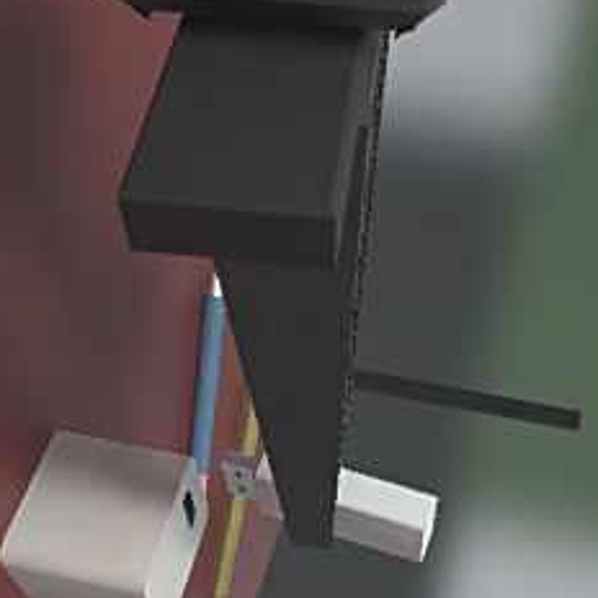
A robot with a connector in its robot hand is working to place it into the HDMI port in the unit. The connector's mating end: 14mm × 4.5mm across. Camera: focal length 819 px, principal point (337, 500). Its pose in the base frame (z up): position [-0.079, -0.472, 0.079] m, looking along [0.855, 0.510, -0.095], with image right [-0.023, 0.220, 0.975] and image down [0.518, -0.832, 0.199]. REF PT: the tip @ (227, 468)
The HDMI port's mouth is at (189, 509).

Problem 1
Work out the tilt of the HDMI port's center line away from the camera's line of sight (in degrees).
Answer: 75
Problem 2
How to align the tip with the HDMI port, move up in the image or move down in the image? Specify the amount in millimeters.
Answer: 11 mm down
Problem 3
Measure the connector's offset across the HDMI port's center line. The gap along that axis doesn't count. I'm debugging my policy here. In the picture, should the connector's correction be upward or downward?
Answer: Downward
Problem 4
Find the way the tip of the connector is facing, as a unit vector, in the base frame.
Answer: [0.04, 0.13, -0.99]
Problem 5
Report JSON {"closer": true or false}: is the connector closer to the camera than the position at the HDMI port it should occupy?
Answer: {"closer": true}
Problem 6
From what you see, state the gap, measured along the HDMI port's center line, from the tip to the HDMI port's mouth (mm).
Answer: 10
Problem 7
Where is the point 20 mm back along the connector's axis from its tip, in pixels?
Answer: (307, 493)
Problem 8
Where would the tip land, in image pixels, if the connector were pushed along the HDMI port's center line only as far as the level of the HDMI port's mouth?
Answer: (186, 460)
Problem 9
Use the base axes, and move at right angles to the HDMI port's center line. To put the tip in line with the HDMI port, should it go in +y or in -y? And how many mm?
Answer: 4 mm -y
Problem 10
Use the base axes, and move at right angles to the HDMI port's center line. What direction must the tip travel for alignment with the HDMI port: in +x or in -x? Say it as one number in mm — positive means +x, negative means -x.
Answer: 16
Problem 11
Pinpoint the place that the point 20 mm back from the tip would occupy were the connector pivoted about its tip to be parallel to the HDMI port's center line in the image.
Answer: (311, 485)
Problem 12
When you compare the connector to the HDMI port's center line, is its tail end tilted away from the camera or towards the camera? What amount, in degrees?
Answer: 6° towards
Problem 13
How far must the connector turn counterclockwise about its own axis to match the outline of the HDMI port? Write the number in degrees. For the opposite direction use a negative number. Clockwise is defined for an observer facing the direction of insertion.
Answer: 0
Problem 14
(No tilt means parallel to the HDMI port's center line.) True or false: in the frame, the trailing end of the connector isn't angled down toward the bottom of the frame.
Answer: False
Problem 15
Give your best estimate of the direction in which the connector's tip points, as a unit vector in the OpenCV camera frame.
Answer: [-0.94, -0.29, 0.20]
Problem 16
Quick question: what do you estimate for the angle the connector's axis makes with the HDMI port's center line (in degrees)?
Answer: 8
